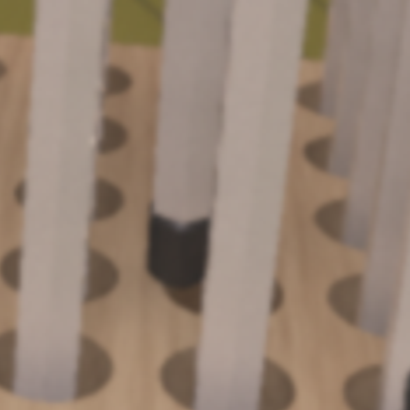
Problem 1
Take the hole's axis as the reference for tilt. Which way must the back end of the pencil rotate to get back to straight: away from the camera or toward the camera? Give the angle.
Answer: Away from the camera, 6°
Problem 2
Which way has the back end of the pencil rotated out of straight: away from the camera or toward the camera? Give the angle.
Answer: Toward the camera, 6°
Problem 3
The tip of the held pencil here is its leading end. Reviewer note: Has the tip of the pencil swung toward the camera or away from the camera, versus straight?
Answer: The tip has swung 6° away from the camera.
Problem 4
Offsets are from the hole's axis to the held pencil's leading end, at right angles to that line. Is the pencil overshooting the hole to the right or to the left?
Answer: left
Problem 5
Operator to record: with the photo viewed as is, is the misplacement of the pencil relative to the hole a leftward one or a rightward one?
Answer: Leftward
